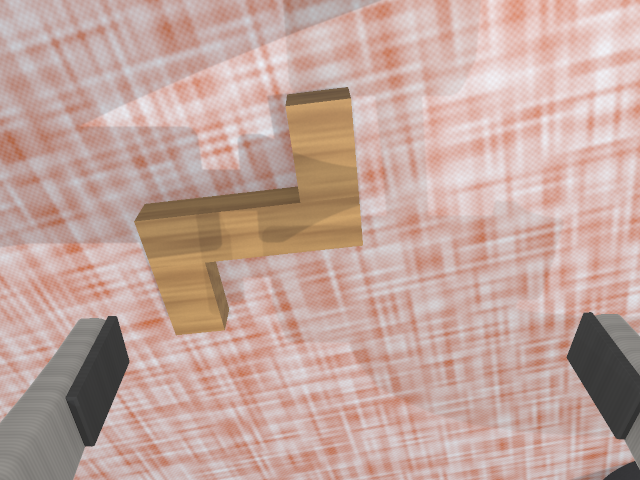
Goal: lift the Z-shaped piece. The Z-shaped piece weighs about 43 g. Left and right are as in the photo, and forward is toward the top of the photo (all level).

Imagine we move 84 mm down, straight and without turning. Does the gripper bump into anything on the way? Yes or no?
No
